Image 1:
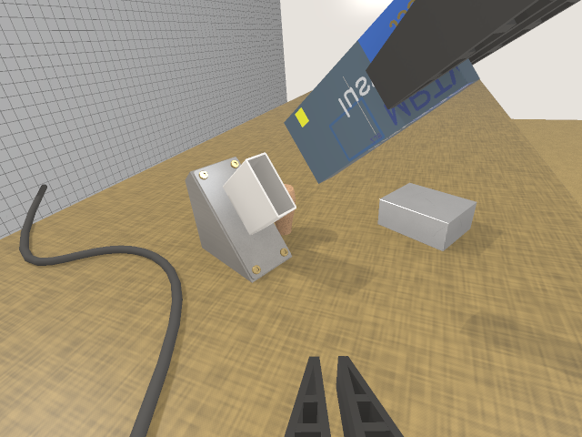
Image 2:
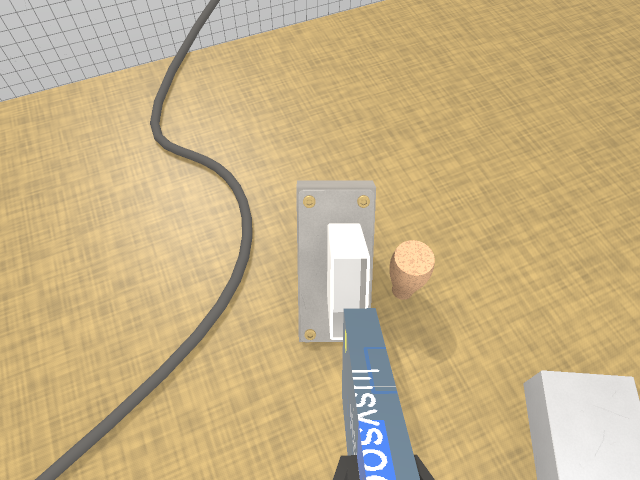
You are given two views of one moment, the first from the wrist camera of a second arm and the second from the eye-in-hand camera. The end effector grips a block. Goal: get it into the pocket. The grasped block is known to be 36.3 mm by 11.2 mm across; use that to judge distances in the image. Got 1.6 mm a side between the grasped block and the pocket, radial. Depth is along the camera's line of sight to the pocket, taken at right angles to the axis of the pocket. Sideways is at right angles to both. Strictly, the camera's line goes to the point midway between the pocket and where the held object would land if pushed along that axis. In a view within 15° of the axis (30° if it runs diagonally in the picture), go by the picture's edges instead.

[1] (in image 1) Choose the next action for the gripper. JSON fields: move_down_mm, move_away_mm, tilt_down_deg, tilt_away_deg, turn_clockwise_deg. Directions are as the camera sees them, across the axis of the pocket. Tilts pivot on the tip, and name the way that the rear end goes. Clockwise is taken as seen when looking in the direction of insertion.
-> {"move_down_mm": 1.1, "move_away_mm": -0.1, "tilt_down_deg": 0, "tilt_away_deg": 0, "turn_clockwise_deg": 0}
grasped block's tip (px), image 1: [308, 150]
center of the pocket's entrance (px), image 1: [271, 184]
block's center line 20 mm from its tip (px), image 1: [331, 130]
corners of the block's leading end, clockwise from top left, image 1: [283, 122], [298, 118], [332, 177], [318, 184]
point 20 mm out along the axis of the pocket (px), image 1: [287, 171]
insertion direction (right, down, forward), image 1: [-0.51, 0.30, 0.81]
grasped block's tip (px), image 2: [358, 352]
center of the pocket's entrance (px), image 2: [349, 299]
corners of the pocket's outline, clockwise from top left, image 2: [333, 258], [367, 258], [364, 337], [332, 337]
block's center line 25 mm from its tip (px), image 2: [365, 397]
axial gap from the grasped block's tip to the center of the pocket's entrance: 43.3 mm
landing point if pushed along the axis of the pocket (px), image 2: [349, 296]
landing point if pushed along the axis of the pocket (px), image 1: [270, 182]
